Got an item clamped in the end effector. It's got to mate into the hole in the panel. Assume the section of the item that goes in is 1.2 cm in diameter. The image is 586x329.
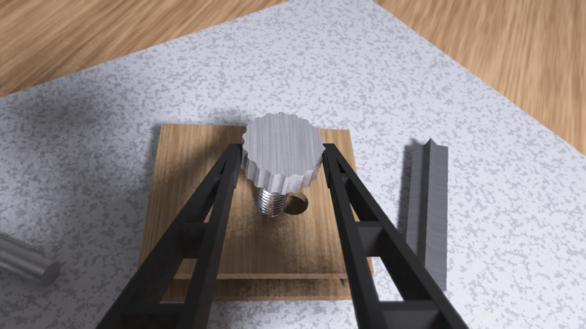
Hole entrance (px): (293, 202)
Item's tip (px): (270, 205)
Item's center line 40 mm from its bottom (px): (284, 143)
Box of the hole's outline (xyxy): [278, 189, 308, 214]
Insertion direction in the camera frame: [-0.10, 0.62, 0.77]
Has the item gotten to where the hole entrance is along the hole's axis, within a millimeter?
Yes
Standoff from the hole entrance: 0.5 mm
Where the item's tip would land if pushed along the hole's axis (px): (270, 206)
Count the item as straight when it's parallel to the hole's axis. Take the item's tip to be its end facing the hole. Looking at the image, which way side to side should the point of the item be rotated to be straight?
Right
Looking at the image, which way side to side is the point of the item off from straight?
Left
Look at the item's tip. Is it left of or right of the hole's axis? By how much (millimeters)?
Left, 9.2 mm
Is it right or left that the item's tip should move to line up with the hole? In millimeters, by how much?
Right, 9.2 mm
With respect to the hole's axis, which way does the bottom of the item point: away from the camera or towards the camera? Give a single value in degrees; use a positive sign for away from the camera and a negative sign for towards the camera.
1
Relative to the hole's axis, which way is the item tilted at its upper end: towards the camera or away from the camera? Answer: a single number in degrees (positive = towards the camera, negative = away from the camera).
1
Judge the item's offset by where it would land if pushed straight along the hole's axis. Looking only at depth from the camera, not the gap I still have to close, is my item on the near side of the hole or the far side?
It's on the near side.
